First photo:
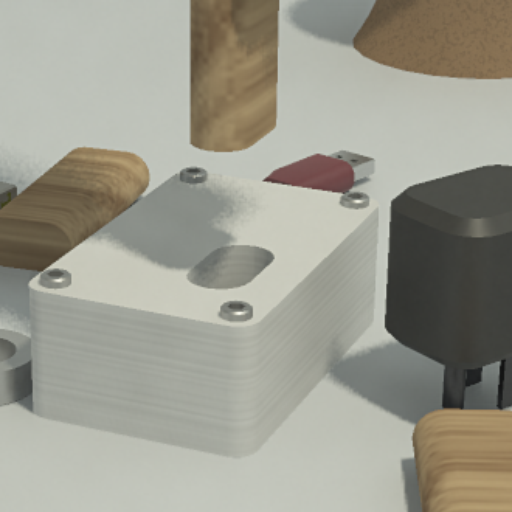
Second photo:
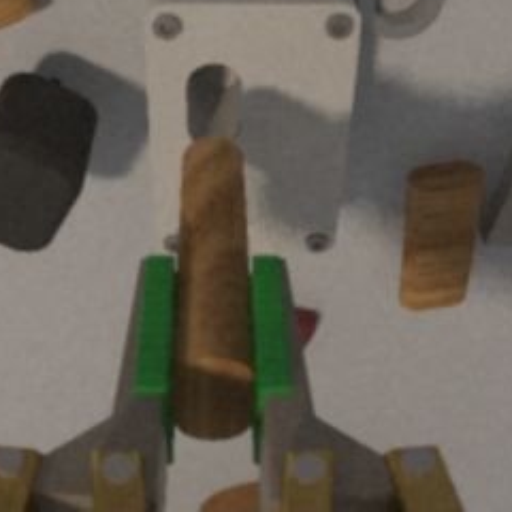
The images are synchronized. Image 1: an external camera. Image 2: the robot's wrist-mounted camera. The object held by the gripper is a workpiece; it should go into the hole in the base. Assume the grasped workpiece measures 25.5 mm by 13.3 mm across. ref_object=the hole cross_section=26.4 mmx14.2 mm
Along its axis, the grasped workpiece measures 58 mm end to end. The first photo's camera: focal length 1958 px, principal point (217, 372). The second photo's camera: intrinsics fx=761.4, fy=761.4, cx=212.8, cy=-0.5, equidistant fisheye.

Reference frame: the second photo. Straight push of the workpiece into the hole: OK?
Yes. It's lined up and straight, so push it straight in.
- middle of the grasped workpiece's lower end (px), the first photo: (233, 133)
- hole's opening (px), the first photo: (231, 266)
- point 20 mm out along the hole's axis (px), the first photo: (232, 178)
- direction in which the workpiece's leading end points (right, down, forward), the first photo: [-0.01, 0.90, 0.43]
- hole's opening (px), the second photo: (214, 107)
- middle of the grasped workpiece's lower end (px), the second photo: (212, 182)
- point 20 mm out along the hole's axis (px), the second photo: (214, 155)
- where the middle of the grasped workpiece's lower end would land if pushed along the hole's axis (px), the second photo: (213, 106)
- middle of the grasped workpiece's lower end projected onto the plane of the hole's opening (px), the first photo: (231, 267)
